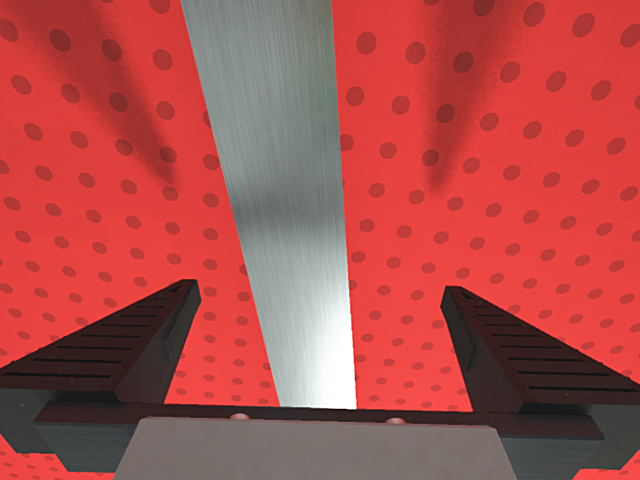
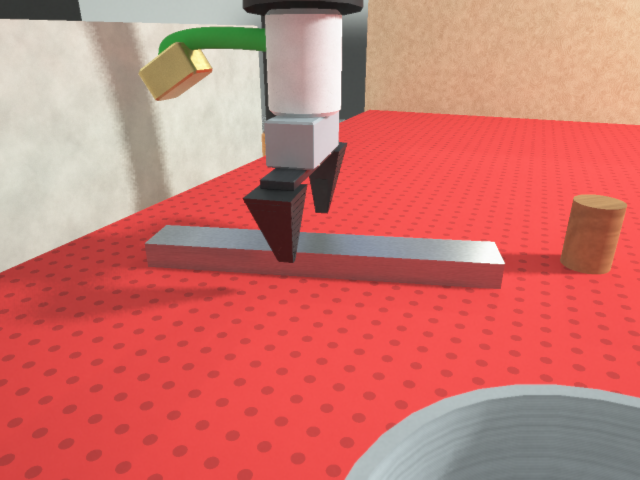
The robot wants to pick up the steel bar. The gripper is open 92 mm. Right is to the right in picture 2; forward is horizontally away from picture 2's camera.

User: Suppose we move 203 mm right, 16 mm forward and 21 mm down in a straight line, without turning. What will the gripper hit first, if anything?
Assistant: The steel bar
